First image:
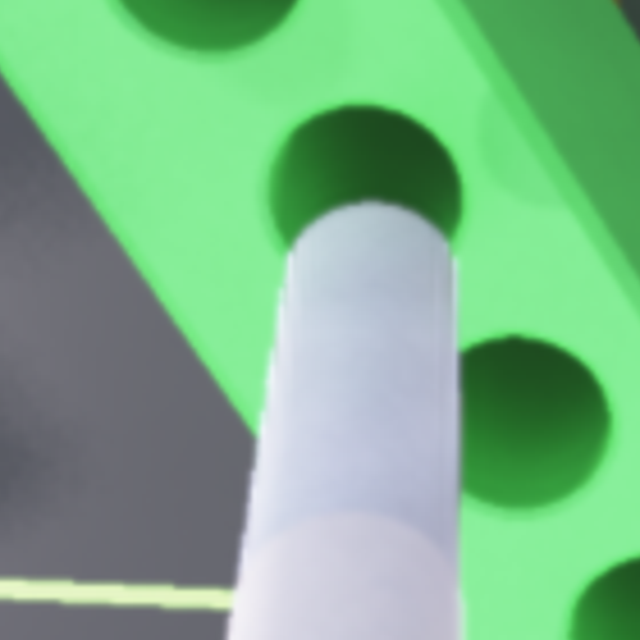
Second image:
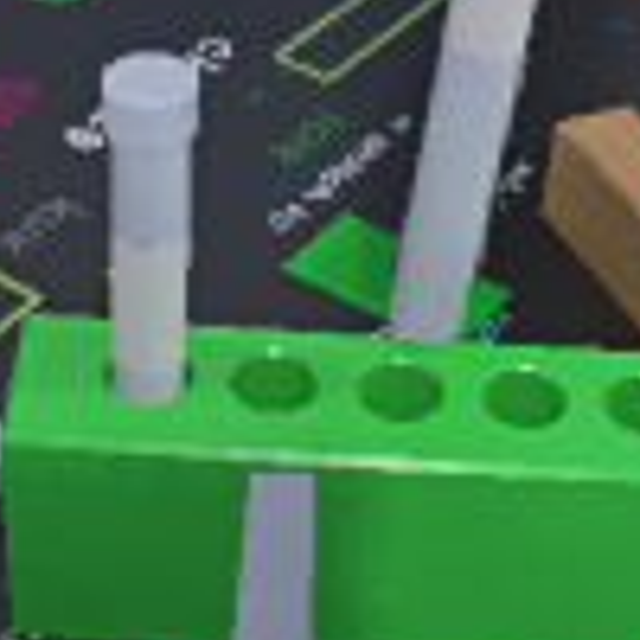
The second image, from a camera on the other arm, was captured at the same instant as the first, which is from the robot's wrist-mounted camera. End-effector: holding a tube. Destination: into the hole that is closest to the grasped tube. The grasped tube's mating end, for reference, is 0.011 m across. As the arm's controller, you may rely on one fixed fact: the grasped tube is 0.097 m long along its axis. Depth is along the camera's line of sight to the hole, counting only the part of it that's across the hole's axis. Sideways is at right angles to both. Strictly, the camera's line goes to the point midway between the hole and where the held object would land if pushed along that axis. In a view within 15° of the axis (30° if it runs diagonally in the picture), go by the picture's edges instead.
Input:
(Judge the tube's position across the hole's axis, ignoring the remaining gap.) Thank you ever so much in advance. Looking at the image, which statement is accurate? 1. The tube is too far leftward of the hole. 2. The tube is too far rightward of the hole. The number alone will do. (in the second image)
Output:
2

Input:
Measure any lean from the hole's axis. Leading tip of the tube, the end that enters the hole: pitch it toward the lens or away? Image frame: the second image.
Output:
Away

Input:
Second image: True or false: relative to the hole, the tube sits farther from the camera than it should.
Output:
True

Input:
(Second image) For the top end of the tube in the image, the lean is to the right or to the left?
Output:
right

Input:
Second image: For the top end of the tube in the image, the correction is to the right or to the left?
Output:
left
